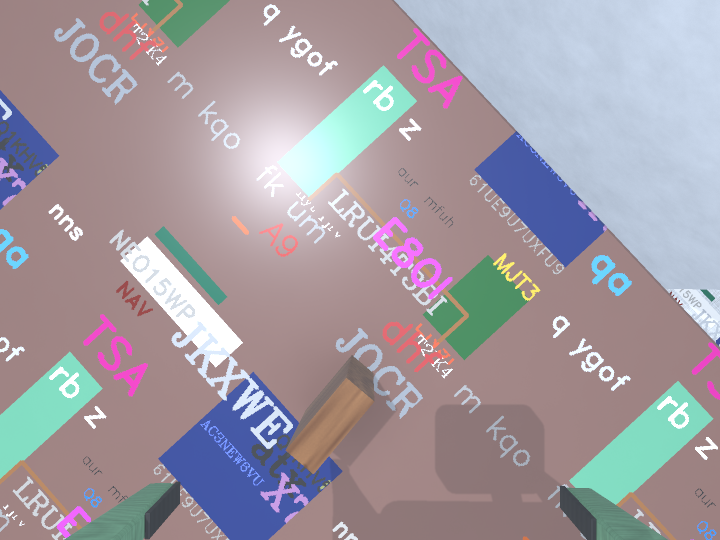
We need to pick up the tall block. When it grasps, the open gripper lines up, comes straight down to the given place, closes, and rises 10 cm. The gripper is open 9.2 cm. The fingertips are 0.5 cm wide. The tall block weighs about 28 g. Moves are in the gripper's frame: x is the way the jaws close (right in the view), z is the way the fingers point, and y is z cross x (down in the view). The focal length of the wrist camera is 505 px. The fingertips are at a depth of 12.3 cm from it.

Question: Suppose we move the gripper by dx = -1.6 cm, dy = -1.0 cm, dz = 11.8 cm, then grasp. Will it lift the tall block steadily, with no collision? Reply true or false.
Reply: false
